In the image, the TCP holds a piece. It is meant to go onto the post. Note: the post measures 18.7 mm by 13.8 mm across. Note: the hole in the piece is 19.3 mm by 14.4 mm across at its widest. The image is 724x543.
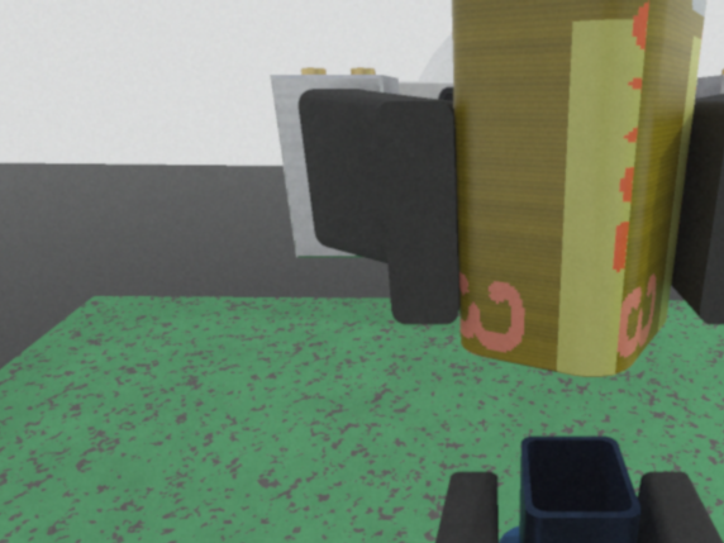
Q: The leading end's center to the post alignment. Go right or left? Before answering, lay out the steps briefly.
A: Leading end at x=568, y=330, post at x=575, y=472
Gap along the axis ≈ 19.7 mm
Pushed straight on, it lands at x=560, y=471
Its miss has a component of 14.7 px left
Scale that way ≈ 7.69 px/mm
Offset = 14.7 / 7.69 = 1.9 mm
Final answer: Right
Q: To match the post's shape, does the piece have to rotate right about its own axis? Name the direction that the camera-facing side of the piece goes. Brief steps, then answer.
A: Across its leading end, its midline runs from x=496, y=318 to x=650, y=344
Matched to the post, that would run from x=486, y=330 to x=650, y=330
So it's rolled about 27° left
Final answer: Yes
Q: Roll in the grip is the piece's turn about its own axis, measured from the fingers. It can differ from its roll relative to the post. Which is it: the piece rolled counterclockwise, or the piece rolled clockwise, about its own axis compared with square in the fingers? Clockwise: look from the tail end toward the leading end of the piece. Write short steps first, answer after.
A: Across its leading end, its midline runs from x=496, y=318 to x=650, y=344
Square in the fingers, that would run from x=486, y=330 to x=650, y=330
So it's rolled about 27° clockwise
Final answer: Clockwise
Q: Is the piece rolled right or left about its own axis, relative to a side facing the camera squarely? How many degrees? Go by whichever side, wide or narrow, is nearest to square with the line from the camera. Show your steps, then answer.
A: Across its leading end, its midline runs from x=496, y=318 to x=650, y=344
Square to the camera, that would run from x=487, y=327 to x=652, y=334
So it's rolled about 20° left
Final answer: Left, 20°
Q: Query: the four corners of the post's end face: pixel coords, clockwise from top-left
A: x=520, y=435, x=615, y=435, x=644, y=517, x=525, y=517
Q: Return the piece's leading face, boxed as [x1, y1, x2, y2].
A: [444, 293, 674, 386]
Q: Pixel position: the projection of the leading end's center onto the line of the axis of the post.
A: x=585, y=331
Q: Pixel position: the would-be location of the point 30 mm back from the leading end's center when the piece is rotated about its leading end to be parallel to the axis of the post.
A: x=584, y=35
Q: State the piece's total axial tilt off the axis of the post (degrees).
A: 0°
